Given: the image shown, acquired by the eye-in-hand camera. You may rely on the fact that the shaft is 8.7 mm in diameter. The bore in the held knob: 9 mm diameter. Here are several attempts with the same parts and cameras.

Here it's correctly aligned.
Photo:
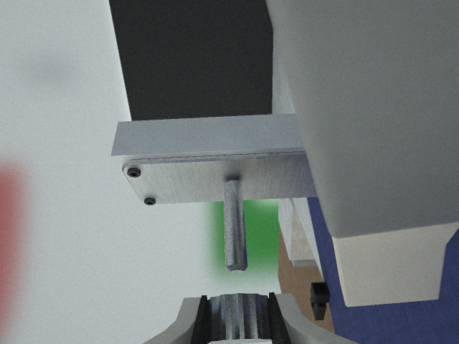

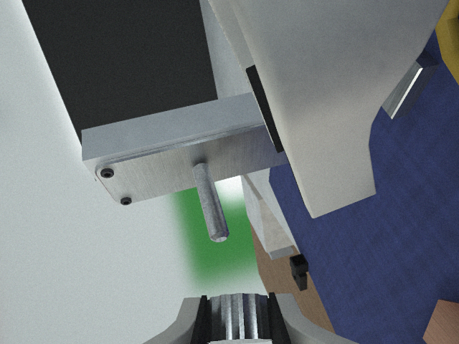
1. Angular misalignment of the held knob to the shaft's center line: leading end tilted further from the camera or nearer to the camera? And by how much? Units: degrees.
0°
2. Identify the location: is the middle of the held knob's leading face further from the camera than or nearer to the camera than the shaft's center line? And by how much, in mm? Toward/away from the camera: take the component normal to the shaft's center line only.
nearer, 5 mm
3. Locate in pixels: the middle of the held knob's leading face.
[238, 299]

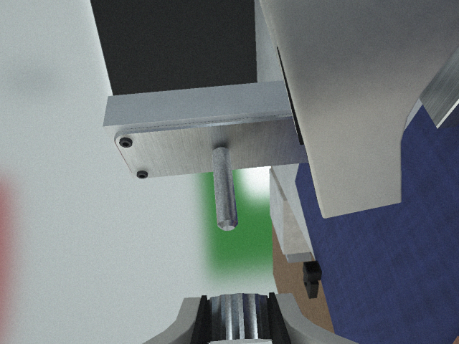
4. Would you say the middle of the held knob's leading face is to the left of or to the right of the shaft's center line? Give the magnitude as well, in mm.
right, 1 mm
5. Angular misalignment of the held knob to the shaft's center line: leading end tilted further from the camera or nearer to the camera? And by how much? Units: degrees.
0°
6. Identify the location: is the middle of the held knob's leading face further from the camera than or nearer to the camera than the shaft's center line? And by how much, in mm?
further, 2 mm
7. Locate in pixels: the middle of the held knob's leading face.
[238, 299]

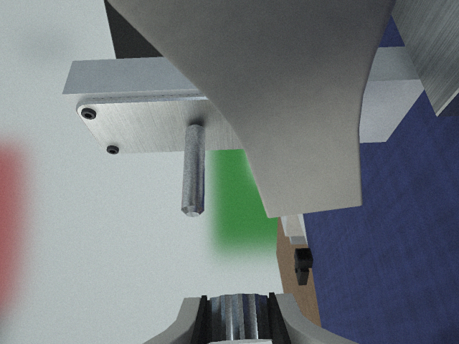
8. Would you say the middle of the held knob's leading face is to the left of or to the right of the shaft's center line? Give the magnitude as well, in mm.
right, 17 mm
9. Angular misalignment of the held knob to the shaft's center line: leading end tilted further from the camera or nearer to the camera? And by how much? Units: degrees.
further, 3°
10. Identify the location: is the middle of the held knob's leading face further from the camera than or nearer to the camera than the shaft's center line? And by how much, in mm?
further, 13 mm
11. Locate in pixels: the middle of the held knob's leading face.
[237, 299]
